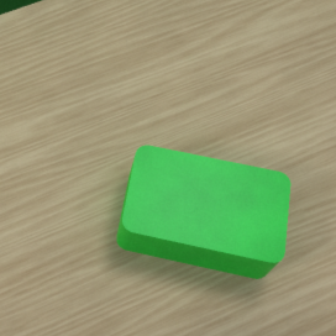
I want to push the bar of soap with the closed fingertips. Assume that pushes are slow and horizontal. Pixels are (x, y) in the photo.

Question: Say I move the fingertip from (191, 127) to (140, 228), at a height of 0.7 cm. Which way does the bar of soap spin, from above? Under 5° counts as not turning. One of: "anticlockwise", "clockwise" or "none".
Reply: anticlockwise

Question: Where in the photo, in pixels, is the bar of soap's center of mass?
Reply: (201, 211)

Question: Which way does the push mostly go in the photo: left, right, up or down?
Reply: down
